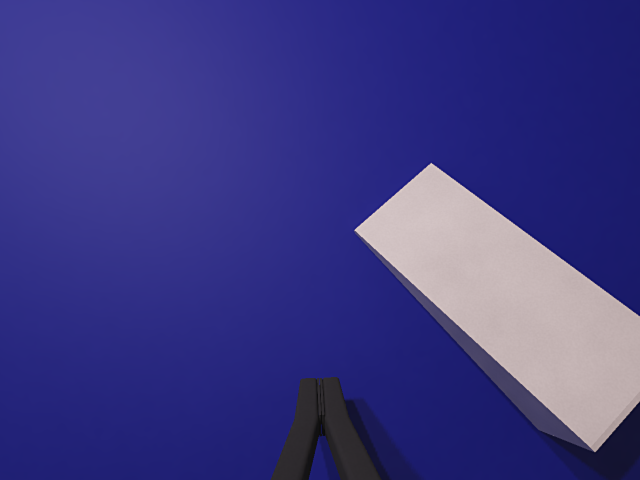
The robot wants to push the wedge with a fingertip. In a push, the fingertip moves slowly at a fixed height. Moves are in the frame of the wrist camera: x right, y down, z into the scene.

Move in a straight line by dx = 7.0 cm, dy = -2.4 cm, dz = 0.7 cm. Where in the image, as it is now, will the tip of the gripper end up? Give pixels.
[490, 323]

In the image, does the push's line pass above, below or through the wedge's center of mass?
Through it

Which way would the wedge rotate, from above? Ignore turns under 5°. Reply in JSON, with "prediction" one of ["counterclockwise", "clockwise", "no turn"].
{"prediction": "no turn"}
